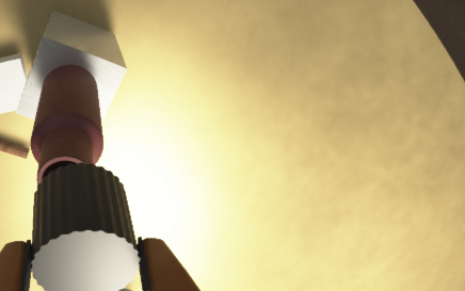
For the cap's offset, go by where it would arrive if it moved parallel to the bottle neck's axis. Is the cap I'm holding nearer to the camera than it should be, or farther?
It's nearer than it should be.

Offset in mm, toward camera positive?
6.5 mm

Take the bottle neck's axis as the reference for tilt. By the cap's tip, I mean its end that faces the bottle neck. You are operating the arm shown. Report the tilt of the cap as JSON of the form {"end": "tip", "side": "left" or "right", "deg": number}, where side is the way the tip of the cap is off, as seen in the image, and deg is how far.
{"end": "tip", "side": "left", "deg": 3}

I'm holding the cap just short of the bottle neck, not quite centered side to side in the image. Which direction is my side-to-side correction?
Leftward.

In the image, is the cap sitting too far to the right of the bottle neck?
Yes

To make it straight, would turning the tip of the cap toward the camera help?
No

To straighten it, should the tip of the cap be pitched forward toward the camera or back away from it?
The tip should be pitched back away from the camera.

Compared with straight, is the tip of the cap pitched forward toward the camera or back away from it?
The tip is pitched forward toward the camera.
